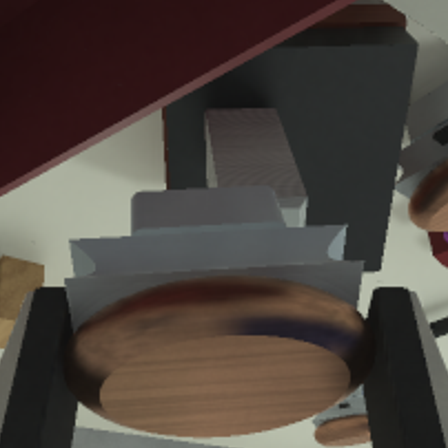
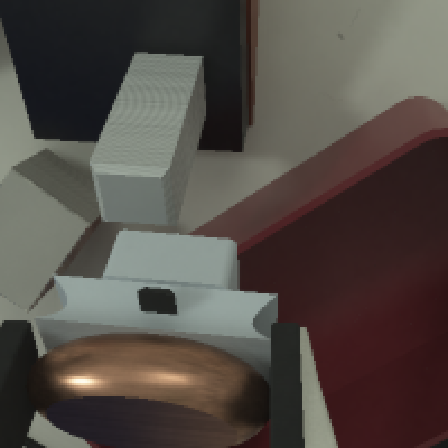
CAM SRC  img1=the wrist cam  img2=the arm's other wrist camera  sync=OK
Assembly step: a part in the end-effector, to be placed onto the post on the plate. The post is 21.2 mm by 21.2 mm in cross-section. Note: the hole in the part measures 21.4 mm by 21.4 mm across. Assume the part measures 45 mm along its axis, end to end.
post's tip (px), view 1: (263, 239)
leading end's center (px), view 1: (204, 249)
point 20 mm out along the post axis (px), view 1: (274, 287)
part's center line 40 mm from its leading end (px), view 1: (223, 371)
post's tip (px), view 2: (133, 200)
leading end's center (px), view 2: (182, 273)
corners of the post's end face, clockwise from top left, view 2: (96, 173), (161, 177), (167, 225), (106, 221)
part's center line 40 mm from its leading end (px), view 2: (146, 408)
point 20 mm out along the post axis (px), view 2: (115, 253)
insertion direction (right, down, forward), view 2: [0.07, -0.71, 0.70]
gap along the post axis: 17 mm
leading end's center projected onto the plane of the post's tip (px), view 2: (192, 228)
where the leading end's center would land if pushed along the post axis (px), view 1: (199, 209)

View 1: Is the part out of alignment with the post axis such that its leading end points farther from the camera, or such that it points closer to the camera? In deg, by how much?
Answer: farther, 1°

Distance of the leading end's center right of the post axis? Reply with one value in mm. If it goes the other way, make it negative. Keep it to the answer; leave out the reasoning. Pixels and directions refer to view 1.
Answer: -14

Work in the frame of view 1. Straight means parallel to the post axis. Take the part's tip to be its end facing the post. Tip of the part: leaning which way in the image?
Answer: Left

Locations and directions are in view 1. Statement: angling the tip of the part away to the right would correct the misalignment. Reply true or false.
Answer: true

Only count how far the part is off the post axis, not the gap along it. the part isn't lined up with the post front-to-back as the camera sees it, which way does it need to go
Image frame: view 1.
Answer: back, away from the camera

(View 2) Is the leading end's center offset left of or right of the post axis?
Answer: right

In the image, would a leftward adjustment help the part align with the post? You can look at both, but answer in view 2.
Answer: Yes
